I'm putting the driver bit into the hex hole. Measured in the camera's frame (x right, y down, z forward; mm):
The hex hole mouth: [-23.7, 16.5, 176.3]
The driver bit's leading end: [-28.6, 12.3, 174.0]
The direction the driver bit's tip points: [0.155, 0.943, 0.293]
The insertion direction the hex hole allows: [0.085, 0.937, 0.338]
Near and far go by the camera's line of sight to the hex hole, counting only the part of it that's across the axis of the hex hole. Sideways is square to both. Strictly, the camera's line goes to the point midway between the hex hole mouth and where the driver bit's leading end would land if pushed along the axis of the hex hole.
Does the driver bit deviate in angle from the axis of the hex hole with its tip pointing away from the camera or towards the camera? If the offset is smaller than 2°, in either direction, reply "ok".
Towards
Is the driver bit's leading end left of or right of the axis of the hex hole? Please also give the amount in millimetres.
4.6 mm left
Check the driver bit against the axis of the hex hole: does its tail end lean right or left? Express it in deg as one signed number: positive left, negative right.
3.4
